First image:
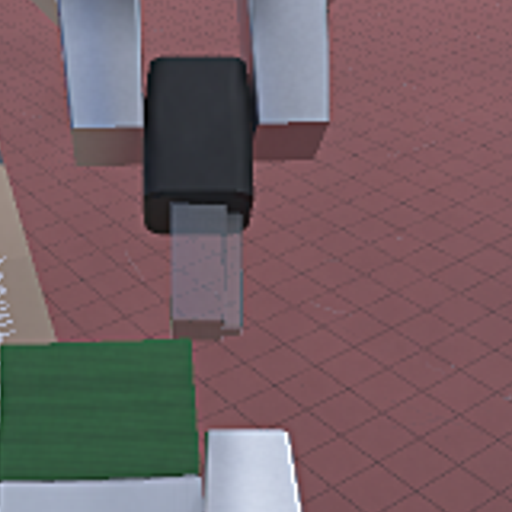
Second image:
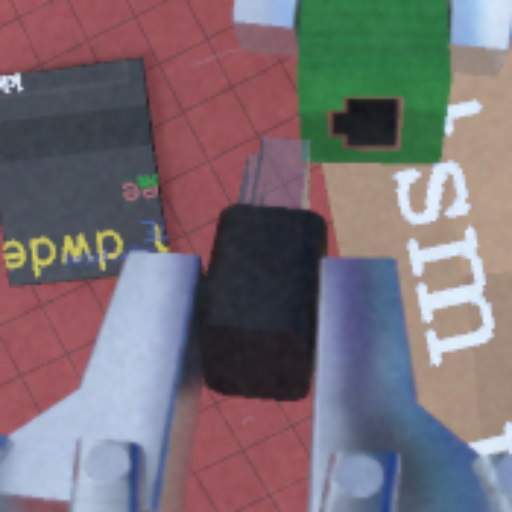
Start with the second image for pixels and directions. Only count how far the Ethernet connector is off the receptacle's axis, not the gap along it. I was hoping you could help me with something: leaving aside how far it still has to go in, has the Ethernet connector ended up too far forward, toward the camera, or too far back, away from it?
back

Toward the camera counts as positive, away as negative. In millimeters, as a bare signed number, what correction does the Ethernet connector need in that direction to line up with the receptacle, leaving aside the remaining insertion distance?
1.7

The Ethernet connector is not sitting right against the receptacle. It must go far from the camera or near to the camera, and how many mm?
Near to the camera, by 1.7 mm.

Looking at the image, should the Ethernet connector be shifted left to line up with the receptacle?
No

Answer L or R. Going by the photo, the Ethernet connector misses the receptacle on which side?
L

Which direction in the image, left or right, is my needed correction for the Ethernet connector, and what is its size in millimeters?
Right, 12.0 mm

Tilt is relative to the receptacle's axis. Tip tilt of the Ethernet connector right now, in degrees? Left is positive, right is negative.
-3.6°

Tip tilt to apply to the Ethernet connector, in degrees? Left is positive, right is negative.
+3.6°

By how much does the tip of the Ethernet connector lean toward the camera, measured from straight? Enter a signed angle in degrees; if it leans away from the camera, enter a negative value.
-13.9°
